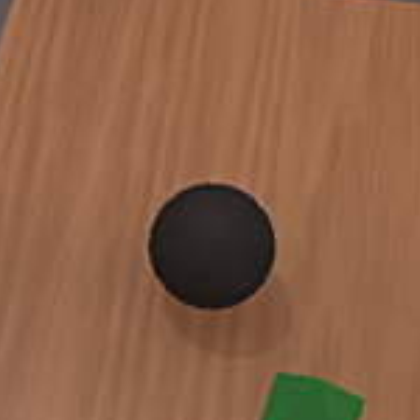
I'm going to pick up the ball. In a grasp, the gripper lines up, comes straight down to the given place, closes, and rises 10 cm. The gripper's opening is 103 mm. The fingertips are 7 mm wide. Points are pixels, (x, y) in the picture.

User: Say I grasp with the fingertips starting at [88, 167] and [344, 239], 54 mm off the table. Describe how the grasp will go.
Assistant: The fingers miss it, and close on air.
